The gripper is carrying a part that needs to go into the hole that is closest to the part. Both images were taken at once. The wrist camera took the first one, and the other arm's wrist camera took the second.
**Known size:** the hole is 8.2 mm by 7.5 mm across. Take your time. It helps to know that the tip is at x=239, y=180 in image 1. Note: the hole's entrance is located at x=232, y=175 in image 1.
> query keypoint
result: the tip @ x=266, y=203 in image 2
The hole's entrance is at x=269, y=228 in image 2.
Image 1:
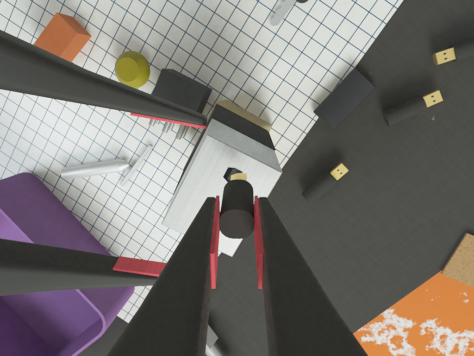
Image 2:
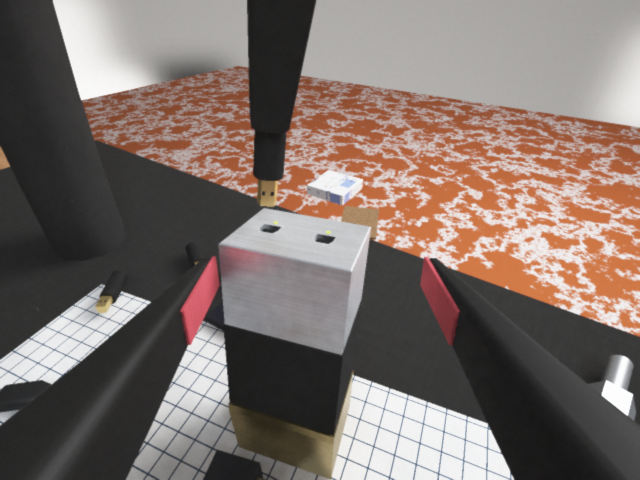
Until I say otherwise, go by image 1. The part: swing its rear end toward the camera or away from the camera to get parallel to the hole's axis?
toward

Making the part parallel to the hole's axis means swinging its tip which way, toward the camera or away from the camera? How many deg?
3° away

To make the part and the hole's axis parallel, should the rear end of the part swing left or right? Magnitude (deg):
2° right

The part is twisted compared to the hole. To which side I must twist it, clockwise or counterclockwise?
Clockwise

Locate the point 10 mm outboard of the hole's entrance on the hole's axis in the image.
x=231, y=182

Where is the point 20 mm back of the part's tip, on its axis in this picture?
x=237, y=199

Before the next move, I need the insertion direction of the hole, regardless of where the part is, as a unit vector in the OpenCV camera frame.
[0.00, -0.33, 0.94]

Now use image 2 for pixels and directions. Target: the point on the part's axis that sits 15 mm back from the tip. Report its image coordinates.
x=268, y=169

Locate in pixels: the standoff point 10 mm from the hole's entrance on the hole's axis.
x=269, y=207

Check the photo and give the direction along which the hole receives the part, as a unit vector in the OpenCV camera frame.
[-0.06, 0.89, 0.45]

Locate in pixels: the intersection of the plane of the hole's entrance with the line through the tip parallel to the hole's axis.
x=266, y=225

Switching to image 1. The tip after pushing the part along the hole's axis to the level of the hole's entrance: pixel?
x=238, y=173

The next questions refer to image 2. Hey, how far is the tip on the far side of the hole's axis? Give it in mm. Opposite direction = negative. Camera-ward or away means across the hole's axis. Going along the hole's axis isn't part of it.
3.3

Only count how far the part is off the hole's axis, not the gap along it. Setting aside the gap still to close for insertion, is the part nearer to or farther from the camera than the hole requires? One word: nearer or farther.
farther
